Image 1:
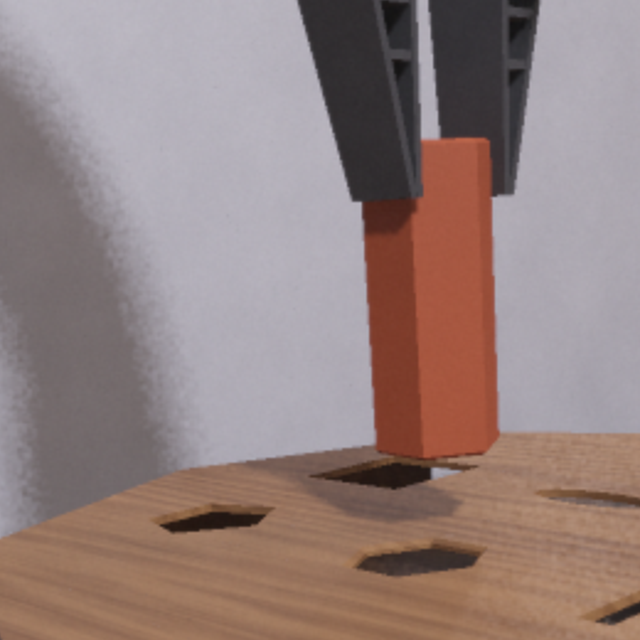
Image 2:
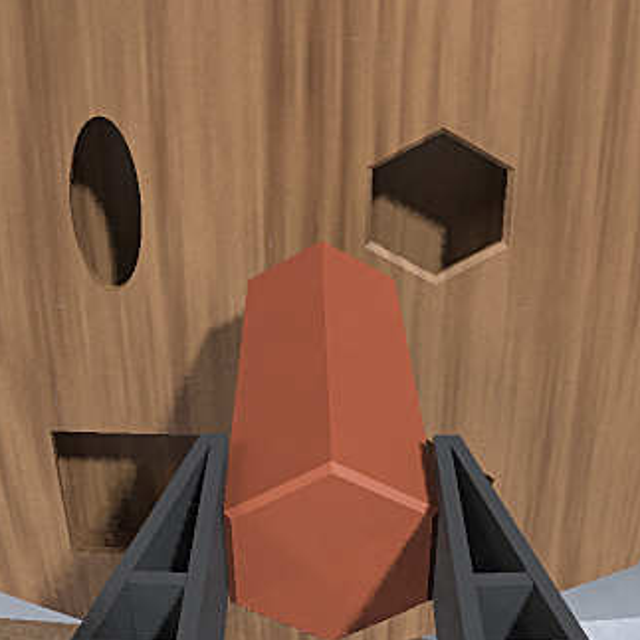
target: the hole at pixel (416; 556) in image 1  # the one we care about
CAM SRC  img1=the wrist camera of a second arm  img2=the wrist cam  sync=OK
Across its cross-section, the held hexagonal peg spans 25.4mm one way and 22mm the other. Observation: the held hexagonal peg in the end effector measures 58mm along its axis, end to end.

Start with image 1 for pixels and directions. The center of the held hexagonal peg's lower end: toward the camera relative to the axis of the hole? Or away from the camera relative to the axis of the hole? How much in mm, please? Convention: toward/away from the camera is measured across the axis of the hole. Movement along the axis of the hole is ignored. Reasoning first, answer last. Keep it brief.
Image 1: tip at (438, 447), hole at (416, 556)
Image 2: tip at (321, 314), hole at (439, 208)
Let g be the gap along the axis, d the offset away from image 1's camera, and s the offset to the right in image 1
s ≈ 5.5 mm
In image 1 it looks 21.1 mm out along the axis: 0.97 g + 0.26 d = 21.1
In image 2 it looks -21.7 mm across the axis (right is positive): -0.89 d - 0.46 s = -21.7
Solving: g = 16.0 mm, d = 21.5 mm
Answer: Away, 21.5 mm
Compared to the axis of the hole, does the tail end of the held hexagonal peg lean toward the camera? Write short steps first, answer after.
If it were straight, the held hexagonal peg would be seen about 80° from end-on
It's seen about 78° from end-on
Its tail end leans 80 - 78 = 2° toward the camera, so its tip points away from the camera
Answer: Yes
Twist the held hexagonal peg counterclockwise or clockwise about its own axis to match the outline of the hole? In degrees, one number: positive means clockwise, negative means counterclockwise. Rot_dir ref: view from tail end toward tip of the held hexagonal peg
0
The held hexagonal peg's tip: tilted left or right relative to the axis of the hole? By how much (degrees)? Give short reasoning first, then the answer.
Tip at (438, 447)
50 mm back along its center line: (426, 185)
If it were straight, that would be at (424, 185)
The difference has a component of 2.5 px right
At about 5.34 px/mm, that's 2.5 / 5.34 = 0.5 mm
Its tail end leans asin(0.5 / 50) = 1° that way, so its tip points left
Answer: Left, 1°
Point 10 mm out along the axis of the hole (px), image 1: (412, 503)
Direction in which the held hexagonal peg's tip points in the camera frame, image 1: [0.04, 0.96, 0.28]
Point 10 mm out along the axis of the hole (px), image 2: (445, 233)
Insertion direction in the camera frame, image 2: [-0.04, -0.39, 0.92]
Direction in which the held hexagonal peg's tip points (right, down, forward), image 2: [-0.06, -0.36, 0.93]
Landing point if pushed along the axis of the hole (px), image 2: (321, 268)
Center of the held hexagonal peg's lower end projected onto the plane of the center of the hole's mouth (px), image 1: (443, 527)
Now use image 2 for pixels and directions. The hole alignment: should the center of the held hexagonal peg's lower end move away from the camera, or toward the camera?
Toward
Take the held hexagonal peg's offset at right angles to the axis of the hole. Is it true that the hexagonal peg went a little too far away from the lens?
Yes
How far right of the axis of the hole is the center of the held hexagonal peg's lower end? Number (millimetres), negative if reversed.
-20.6
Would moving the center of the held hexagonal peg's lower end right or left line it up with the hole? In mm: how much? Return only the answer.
Right, 20.6 mm
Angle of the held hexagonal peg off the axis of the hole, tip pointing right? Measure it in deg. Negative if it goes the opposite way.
-1
